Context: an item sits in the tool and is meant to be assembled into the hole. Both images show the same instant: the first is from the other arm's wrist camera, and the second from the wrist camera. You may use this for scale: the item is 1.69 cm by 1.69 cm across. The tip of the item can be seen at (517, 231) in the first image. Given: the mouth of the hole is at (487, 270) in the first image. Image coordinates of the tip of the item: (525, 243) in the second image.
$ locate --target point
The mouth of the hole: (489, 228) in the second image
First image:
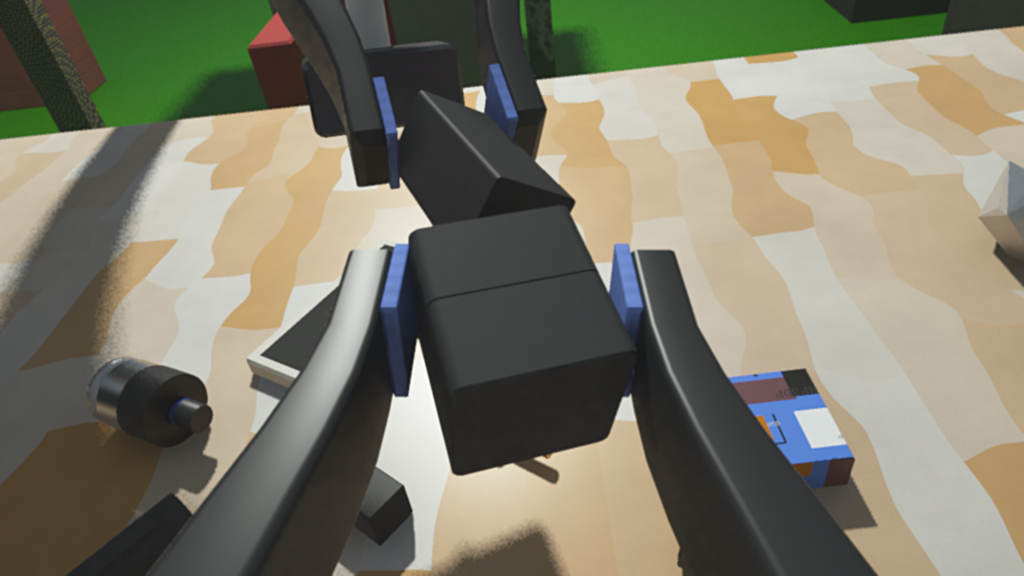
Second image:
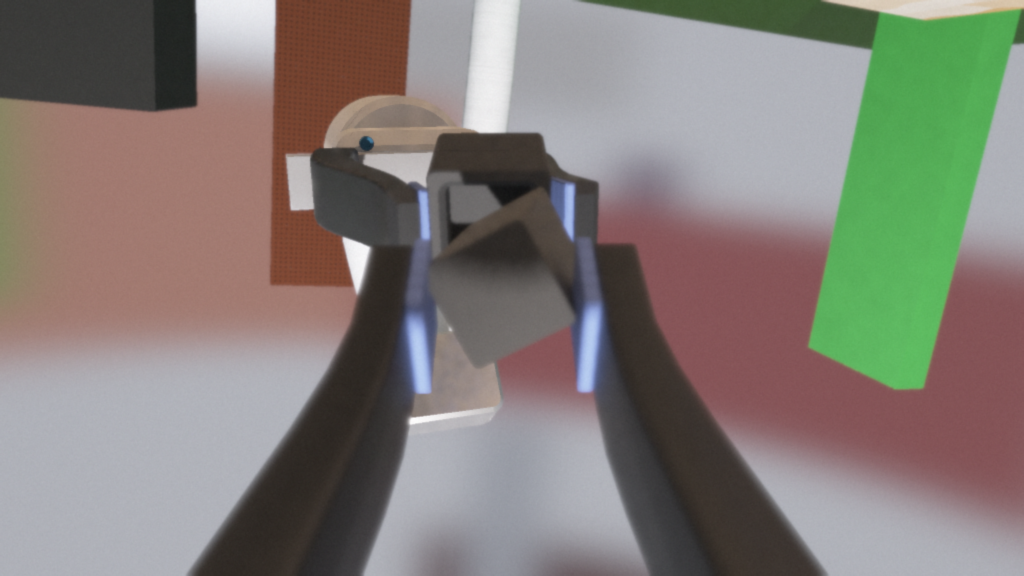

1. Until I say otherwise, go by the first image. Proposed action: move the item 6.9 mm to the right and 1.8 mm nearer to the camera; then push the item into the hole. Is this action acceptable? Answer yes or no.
No. That move goes the wrong way. Swing the item's rear end 11 degrees to the right and 11 degrees nearer to the camera, pivoting on its tip. Turn it 30 degrees clockwise, as seen from its rear end. Move the item 6.9 mm to the left and 1.8 mm nearer to the camera. Then push it straight in.
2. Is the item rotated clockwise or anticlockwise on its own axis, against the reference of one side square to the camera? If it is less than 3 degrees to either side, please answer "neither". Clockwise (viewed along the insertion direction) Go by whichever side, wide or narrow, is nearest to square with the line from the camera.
Clockwise
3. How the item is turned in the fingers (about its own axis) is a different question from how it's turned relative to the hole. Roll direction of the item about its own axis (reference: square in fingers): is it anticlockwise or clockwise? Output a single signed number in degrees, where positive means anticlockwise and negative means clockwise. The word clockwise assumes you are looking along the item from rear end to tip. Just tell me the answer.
29
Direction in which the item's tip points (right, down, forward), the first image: [0.41, 0.56, -0.72]
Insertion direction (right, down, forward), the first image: [0.28, 0.75, -0.60]
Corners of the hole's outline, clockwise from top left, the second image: (444, 188), (533, 187), (532, 267), (448, 267)
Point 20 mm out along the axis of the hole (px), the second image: (488, 272)
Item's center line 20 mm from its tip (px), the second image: (513, 266)
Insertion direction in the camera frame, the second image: [-0.01, -0.47, 0.88]
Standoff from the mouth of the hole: 6.9 mm
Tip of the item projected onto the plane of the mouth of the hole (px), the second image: (524, 229)
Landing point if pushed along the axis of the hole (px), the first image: (529, 261)
